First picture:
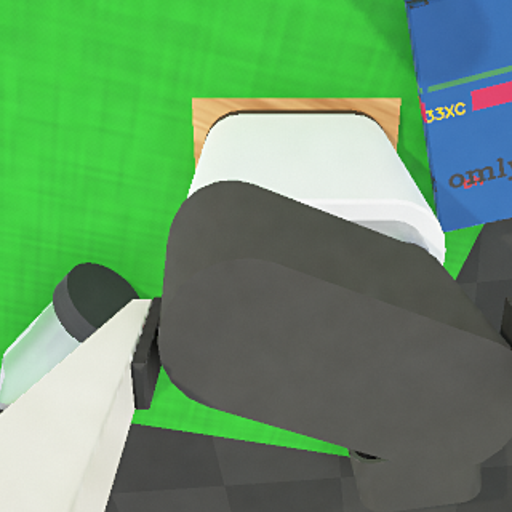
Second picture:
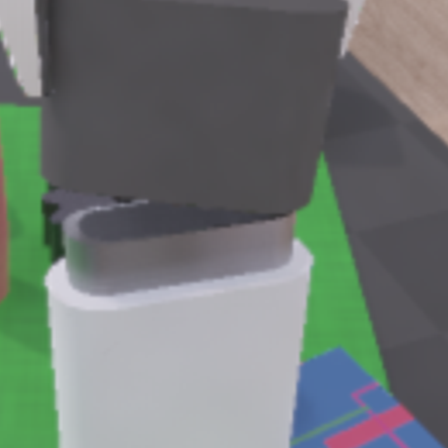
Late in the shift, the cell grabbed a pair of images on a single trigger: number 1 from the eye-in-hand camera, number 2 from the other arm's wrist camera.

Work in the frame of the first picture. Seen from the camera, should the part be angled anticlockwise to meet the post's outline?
Yes

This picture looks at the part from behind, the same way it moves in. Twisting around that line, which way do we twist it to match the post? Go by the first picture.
Counterclockwise.

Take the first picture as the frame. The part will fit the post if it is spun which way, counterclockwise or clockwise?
counterclockwise

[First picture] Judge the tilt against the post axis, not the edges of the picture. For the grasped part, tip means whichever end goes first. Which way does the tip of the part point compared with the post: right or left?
Left

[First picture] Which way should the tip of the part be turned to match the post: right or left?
Right

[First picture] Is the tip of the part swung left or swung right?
It's swung left.

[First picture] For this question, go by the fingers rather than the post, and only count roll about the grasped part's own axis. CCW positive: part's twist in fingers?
-23°

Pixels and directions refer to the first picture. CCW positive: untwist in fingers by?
+23°

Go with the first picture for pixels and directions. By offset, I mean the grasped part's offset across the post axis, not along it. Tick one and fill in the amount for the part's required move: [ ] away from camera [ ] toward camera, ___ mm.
Away from camera, 4 mm

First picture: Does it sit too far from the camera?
No.

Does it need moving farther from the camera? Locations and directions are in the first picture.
Yes.
